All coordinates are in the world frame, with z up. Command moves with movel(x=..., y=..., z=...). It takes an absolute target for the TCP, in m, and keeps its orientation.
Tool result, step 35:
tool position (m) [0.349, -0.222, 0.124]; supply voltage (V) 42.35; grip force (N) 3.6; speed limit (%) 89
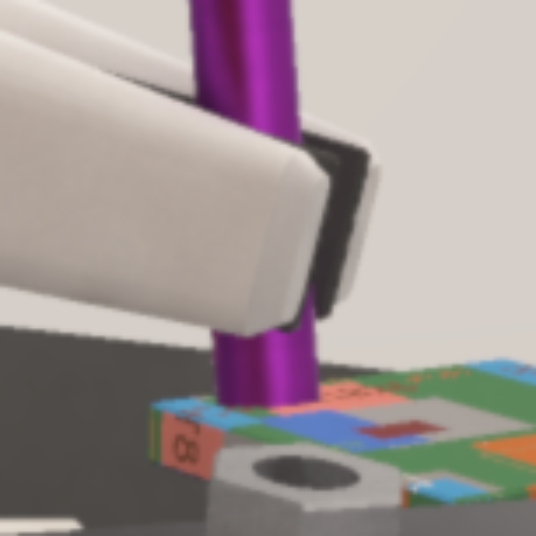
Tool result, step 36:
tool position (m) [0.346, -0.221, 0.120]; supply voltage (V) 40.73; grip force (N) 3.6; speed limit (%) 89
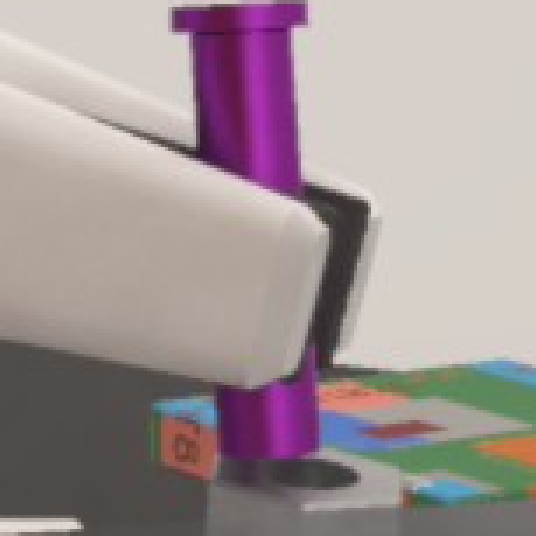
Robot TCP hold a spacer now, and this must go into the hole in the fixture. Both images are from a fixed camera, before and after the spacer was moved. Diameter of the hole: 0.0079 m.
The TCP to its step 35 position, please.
movel(x=0.349, y=-0.222, z=0.124)
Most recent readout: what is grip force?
3.6 N
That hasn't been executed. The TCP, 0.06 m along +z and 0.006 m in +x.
movel(x=0.352, y=-0.221, z=0.180)
